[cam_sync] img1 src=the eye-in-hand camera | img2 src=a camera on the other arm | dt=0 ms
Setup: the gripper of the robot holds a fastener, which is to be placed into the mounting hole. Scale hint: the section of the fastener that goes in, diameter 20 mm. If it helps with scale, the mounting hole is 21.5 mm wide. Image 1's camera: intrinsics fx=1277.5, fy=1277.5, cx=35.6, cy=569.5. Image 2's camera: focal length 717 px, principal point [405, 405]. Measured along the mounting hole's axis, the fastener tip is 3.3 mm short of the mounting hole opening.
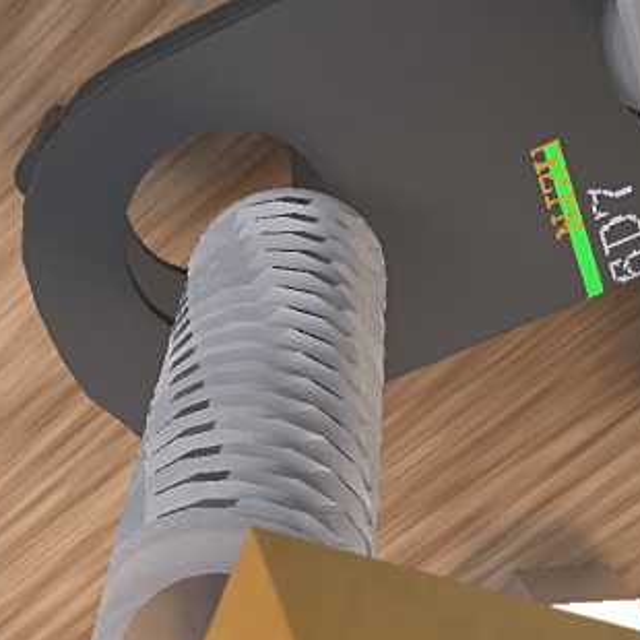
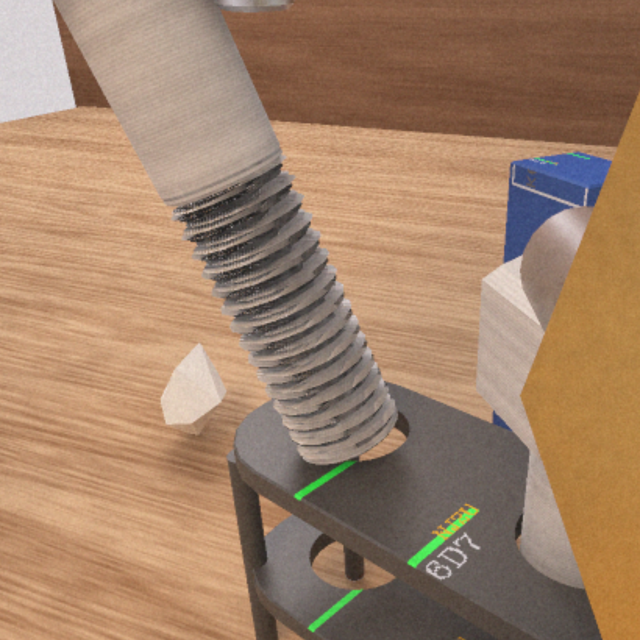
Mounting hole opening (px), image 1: [228, 238]
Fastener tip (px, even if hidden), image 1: [286, 274]
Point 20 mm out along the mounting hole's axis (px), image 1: [245, 280]
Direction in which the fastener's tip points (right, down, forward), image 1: [0.22, -0.67, 0.71]
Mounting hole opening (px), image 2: [353, 428]
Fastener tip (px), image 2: [349, 432]
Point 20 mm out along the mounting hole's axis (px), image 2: [349, 333]
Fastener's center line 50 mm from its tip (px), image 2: [218, 166]
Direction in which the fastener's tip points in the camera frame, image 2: [0.35, 0.81, 0.47]
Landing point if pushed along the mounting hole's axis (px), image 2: [350, 447]
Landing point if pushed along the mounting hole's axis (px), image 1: [283, 268]

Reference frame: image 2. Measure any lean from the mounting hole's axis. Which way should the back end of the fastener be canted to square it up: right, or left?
It should be canted right.

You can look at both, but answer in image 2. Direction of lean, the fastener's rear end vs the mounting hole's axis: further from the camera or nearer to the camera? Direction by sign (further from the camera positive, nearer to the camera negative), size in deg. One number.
3

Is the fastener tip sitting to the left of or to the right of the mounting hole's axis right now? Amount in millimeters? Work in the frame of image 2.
Left, 1 mm

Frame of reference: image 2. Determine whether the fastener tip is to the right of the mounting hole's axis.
No

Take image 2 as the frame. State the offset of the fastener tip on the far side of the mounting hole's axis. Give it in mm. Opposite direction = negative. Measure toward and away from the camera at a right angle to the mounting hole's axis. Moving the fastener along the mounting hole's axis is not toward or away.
-6

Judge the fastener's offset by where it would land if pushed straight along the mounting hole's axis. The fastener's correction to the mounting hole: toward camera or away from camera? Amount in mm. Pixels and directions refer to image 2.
Away from camera, 6 mm.

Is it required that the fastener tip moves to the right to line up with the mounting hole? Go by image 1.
No

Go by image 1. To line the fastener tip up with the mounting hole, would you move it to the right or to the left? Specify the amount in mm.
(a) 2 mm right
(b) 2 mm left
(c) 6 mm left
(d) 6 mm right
c
